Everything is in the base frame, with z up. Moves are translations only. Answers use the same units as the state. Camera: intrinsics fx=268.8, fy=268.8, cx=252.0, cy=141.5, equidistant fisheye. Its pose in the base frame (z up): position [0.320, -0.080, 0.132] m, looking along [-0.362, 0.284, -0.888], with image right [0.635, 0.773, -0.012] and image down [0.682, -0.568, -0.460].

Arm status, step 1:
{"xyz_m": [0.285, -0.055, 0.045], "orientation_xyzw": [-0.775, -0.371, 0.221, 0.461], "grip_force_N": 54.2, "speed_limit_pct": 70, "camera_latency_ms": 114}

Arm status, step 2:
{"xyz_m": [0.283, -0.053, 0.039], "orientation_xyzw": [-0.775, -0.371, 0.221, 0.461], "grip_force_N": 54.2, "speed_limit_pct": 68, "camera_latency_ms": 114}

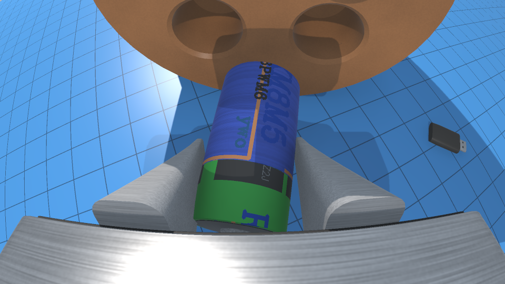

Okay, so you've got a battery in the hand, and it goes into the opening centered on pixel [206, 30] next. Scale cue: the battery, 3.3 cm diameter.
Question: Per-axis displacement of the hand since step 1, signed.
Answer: [-0.002, 0.002, -0.006]
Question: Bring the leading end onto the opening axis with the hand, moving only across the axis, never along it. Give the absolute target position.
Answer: [0.264, -0.073, 0.049]
